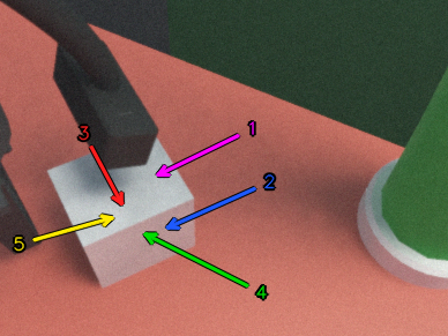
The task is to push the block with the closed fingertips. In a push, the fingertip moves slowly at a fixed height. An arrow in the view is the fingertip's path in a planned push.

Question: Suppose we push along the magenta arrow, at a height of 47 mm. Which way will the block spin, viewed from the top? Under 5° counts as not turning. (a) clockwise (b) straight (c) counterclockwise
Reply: b
